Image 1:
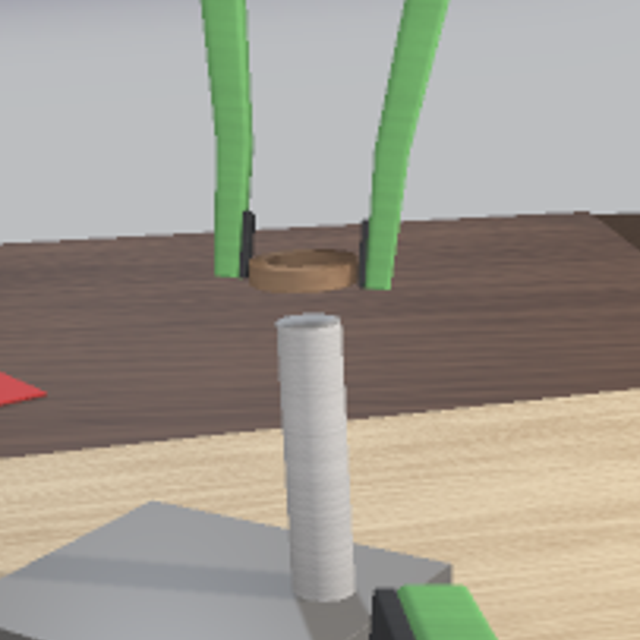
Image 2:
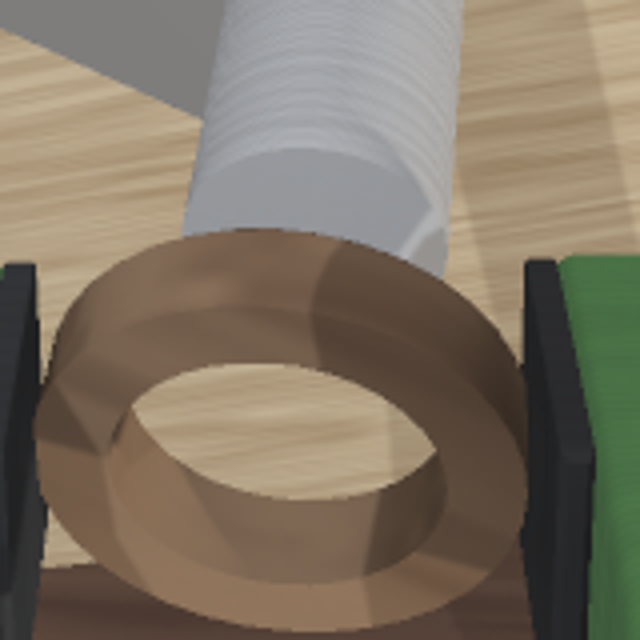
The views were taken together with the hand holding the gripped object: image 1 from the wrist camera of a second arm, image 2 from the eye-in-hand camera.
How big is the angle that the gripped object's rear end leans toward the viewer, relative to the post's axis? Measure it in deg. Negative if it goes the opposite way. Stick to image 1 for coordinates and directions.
-0.3
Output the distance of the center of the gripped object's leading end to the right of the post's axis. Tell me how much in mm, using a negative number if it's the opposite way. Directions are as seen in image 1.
-0.5
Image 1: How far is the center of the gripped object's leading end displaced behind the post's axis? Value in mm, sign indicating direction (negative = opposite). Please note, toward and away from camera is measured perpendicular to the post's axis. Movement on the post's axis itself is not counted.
-0.7
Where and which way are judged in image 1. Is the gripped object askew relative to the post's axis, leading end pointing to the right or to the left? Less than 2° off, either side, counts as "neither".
neither
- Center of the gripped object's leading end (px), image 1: (304,281)
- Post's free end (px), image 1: (308,321)
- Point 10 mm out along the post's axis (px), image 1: (305,275)
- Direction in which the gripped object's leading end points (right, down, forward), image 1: [0.08, 0.99, 0.14]
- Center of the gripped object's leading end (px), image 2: (287,394)
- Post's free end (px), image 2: (314,244)
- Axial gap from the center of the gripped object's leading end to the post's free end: 8.9 mm
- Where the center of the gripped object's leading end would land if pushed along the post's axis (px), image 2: (305,253)
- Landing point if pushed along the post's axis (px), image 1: (306,322)
